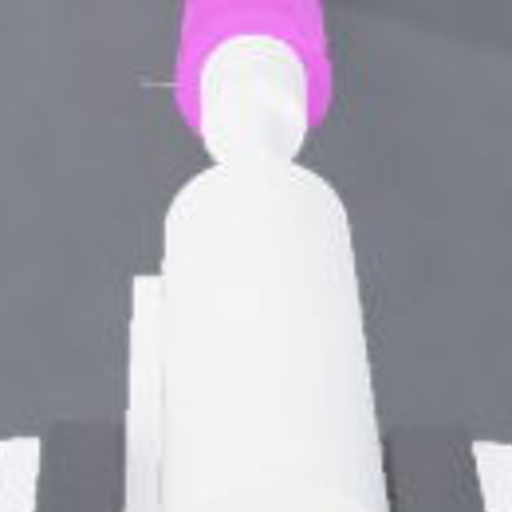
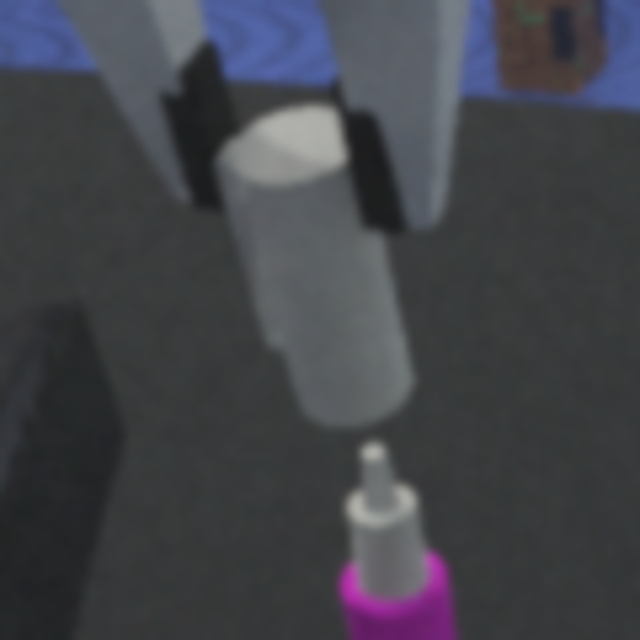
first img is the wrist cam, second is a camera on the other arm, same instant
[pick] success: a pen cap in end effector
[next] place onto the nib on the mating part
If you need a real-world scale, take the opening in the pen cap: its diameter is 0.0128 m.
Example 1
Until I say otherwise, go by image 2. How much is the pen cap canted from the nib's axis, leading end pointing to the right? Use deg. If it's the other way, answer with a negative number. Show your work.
Leading end at (355, 387)
30 mm back along its center line: (313, 220)
If it were straight, that would be at (326, 195)
The difference has a component of 16.2 px to the left
At about 7.63 px/mm, that's 16.2 / 7.63 = 2.1 mm
Its rear end leans asin(2.1 / 30) = 4° that way, so its leading end points to the right
=> 4

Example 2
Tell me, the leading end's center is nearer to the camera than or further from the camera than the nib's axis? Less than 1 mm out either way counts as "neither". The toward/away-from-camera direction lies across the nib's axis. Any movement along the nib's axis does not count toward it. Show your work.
Image 2: leading end at (355, 387), nib at (373, 451)
Image 1: leading end at (256, 235), nib at (254, 159)
Let g be the gap along the axis, d the offset away from image 2's camera, and s the offset to the right in image 2
s ≈ -1.1 mm
In image 2 it looks 9.4 mm out along the axis: 0.83 g + 0.56 d = 9.4
In image 1 it looks 6.8 mm out along the axis: 0.33 g - 0.83 d - 0.44 s = 6.8
Solving: g = 13.0 mm, d = -2.4 mm
=> Nearer

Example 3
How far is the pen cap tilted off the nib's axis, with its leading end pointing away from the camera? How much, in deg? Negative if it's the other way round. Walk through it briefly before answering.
If it were straight, the pen cap would be seen about 59° from end-on
It's seen about 48° from end-on
Its rear end leans 59 - 48 = 11° nearer to the camera, so its leading end points further from the camera
=> 11

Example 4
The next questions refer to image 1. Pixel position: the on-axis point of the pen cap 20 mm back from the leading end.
(265, 374)

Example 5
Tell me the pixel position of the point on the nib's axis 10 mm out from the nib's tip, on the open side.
(254, 196)

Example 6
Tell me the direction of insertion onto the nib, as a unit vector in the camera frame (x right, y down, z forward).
[0.02, -0.26, 0.96]

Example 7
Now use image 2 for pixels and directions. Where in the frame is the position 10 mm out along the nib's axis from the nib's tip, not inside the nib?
(364, 394)

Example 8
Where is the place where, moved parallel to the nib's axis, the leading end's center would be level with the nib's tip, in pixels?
(367, 461)

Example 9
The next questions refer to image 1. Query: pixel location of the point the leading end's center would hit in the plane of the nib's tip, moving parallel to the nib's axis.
(256, 185)
